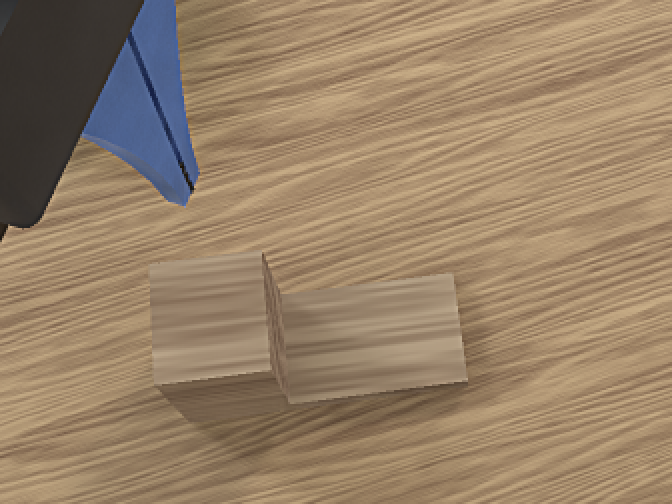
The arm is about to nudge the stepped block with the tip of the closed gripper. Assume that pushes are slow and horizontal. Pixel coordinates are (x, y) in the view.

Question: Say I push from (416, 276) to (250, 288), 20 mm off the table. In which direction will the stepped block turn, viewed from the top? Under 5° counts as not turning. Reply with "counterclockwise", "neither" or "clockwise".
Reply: counterclockwise
